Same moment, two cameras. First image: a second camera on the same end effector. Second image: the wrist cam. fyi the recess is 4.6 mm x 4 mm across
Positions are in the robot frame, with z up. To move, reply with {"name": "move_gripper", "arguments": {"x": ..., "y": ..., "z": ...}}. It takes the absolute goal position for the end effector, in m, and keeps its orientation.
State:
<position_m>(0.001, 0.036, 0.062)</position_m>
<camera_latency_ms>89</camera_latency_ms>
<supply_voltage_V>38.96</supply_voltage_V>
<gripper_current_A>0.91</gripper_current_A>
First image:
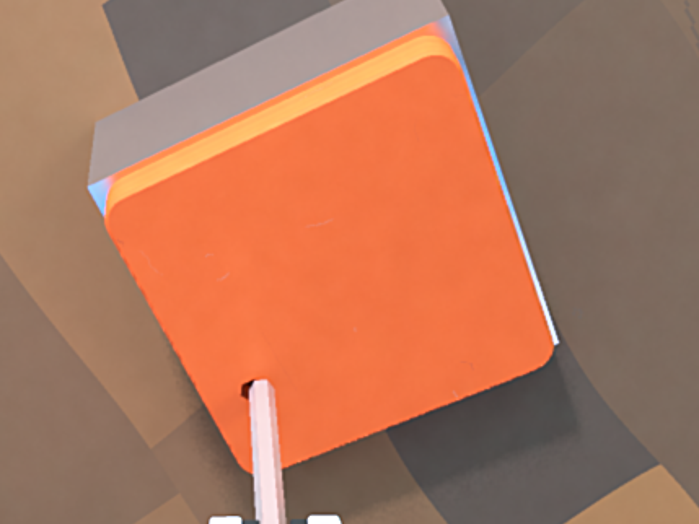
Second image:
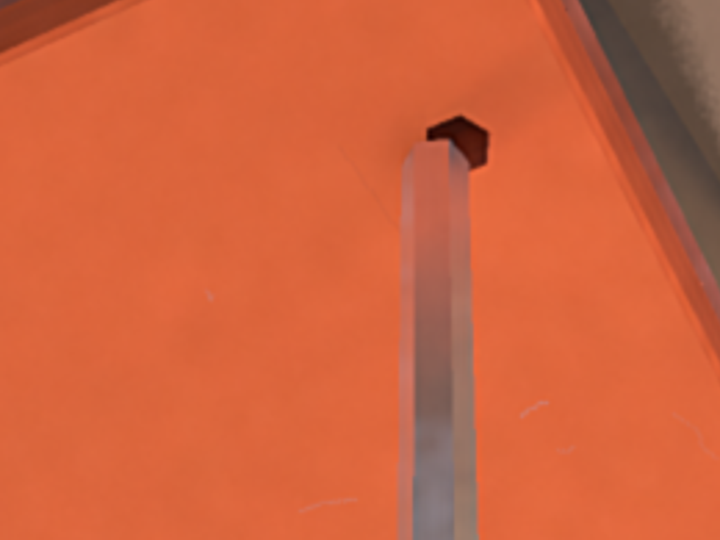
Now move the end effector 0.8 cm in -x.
{"name": "move_gripper", "arguments": {"x": -0.007, "y": 0.036, "z": 0.062}}
